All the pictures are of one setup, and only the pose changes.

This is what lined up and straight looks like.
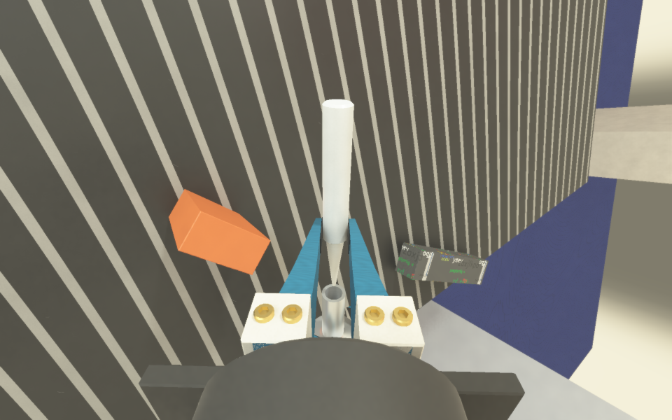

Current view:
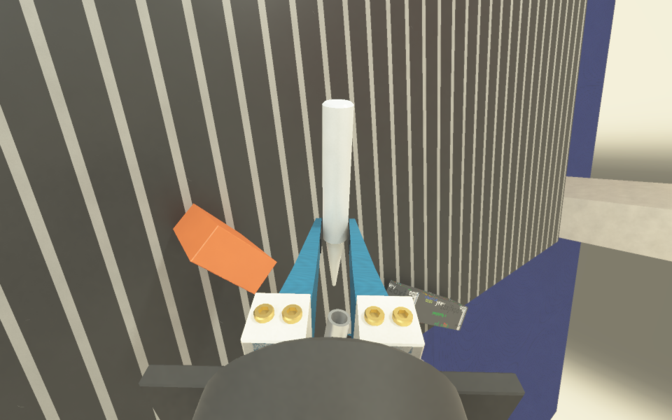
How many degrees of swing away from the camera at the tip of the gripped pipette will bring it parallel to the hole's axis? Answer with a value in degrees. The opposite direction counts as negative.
-7.9
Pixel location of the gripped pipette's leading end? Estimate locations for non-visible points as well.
(333, 284)
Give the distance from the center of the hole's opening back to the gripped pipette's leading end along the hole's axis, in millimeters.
25 mm

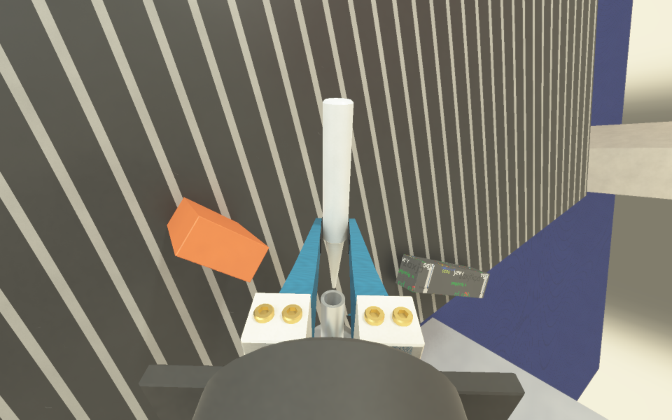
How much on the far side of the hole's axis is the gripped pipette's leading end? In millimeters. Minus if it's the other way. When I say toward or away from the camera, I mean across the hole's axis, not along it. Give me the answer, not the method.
+2
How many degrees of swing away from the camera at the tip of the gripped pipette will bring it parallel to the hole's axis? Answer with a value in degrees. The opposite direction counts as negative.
0.0
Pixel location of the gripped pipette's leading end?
(333, 287)
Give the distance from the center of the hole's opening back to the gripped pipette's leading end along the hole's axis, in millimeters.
8 mm

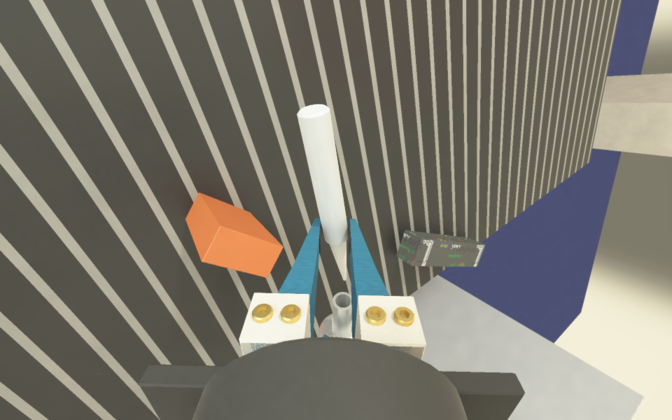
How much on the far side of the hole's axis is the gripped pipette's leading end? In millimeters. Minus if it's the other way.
-5
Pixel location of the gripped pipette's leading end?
(344, 279)
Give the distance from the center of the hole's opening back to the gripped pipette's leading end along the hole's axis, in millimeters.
30 mm

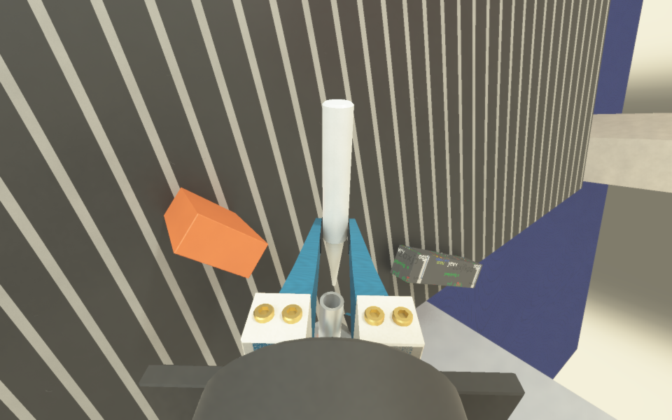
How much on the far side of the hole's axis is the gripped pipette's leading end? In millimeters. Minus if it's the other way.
+4
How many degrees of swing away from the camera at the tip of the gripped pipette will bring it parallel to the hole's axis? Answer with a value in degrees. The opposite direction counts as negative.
+0.7
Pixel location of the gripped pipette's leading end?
(333, 284)
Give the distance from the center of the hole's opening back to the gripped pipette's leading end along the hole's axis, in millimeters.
10 mm

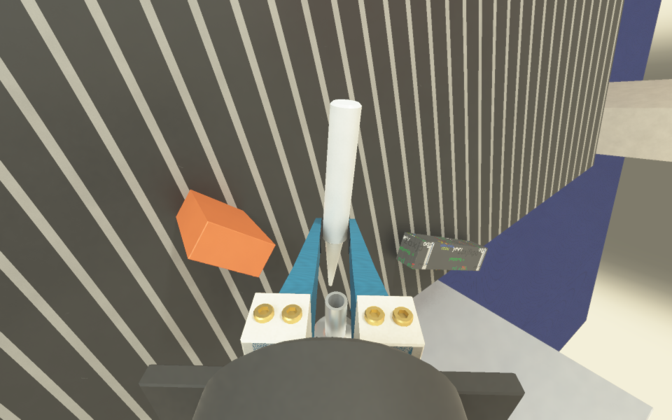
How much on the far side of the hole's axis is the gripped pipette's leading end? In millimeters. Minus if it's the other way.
-3
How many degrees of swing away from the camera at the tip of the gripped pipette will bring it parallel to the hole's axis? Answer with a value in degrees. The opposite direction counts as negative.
+5.4
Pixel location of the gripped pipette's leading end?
(330, 284)
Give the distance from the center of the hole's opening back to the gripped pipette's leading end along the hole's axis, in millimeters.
20 mm

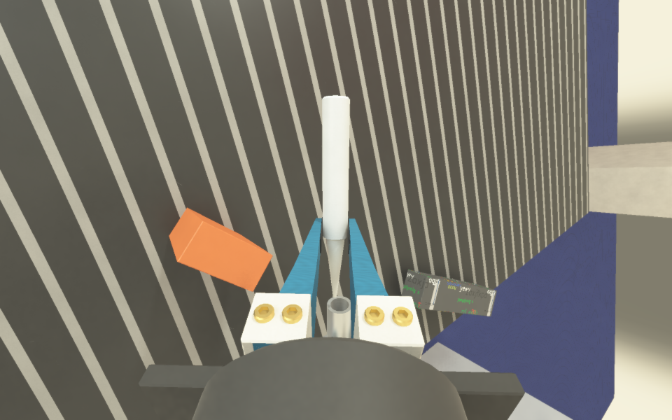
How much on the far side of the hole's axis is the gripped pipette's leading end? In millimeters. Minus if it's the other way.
-2
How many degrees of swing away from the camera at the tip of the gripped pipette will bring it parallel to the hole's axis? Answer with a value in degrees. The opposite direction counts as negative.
+9.7
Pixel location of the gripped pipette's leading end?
(334, 296)
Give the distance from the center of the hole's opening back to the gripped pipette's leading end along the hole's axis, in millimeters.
8 mm

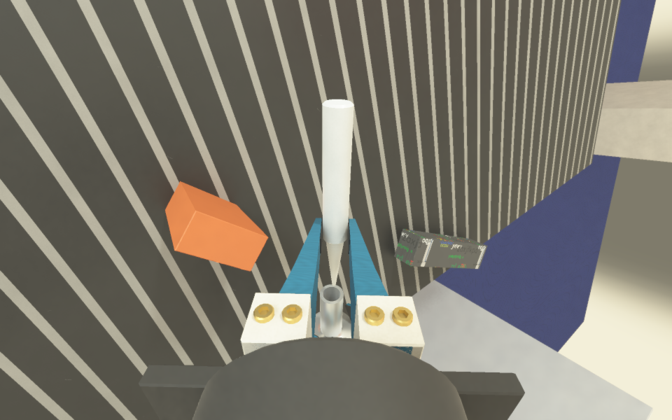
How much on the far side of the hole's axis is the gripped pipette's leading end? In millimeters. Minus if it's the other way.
+1
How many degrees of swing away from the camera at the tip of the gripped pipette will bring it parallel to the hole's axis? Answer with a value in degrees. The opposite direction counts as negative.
+4.6
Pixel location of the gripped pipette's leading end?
(333, 284)
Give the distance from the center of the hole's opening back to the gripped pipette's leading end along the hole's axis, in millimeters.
8 mm
